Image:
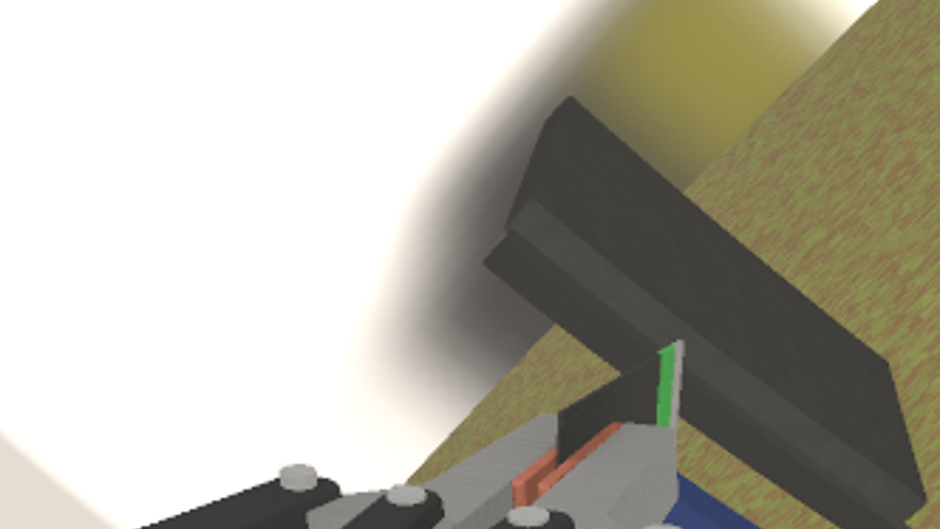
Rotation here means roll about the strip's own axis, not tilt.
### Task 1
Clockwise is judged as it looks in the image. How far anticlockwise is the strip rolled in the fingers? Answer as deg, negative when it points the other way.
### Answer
-6
